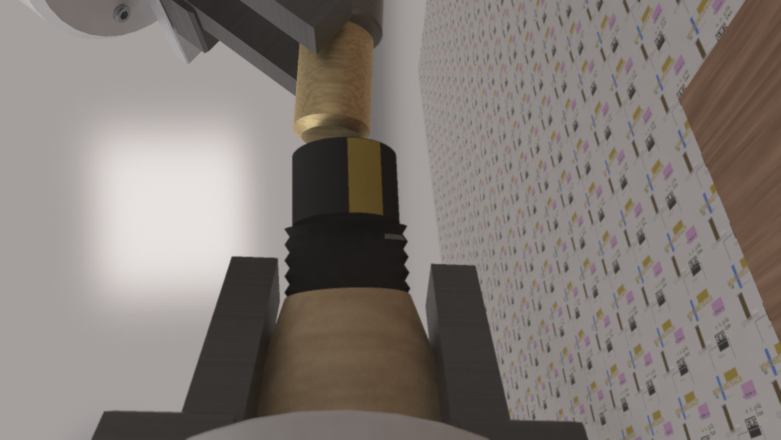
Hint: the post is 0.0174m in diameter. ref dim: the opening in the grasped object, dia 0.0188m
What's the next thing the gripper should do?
Swing the grasped object's back end 4 deg left, pivoting on its leading end. Move the grasped object 3.1 mm left and 1.2 mm toward the camera. Then slide it straight on.
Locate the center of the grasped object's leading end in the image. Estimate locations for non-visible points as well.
[344, 157]
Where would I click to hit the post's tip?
[331, 138]
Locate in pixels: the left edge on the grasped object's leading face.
[291, 157]
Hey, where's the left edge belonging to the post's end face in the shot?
[301, 136]
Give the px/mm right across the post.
4.4
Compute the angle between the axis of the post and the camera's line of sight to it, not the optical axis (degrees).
66 deg
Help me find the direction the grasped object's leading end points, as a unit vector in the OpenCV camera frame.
[-0.04, -0.96, 0.27]
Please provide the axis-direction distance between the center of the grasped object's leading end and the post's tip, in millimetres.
3.9 mm
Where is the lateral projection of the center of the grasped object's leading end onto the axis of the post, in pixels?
[330, 154]
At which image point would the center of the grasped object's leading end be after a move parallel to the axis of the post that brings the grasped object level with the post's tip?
[345, 141]
